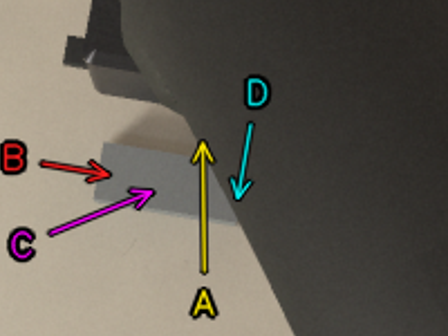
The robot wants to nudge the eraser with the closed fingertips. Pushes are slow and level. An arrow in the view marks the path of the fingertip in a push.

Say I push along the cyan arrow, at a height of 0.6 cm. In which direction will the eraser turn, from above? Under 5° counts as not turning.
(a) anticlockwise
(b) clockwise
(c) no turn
b
